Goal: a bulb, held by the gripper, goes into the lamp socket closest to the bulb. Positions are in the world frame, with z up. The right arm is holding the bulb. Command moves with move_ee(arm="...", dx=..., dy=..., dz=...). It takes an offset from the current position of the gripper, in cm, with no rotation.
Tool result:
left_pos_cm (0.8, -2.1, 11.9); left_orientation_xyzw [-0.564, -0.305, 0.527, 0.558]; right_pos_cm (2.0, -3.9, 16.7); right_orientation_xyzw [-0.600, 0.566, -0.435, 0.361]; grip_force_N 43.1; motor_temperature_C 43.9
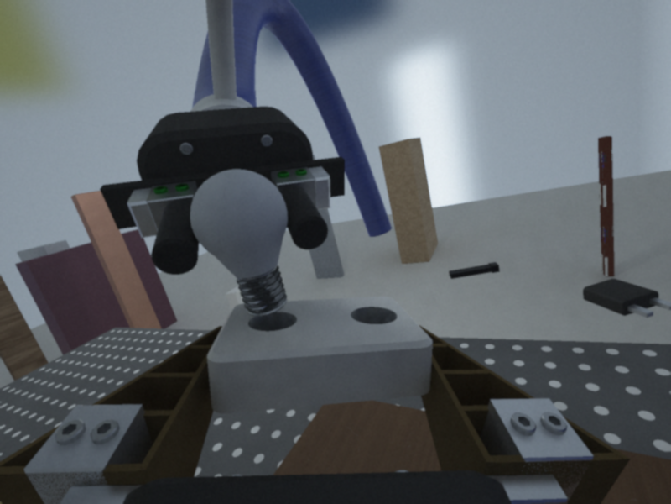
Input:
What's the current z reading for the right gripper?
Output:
16.7 cm
